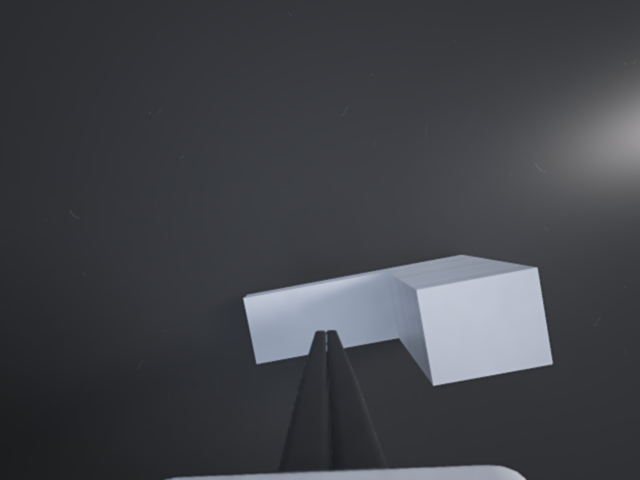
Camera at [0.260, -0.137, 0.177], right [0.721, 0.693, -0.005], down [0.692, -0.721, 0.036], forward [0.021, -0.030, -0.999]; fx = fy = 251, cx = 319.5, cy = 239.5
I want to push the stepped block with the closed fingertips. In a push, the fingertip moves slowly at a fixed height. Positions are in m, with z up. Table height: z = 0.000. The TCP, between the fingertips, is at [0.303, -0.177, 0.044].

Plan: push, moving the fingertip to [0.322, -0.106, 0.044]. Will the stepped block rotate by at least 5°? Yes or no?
Yes
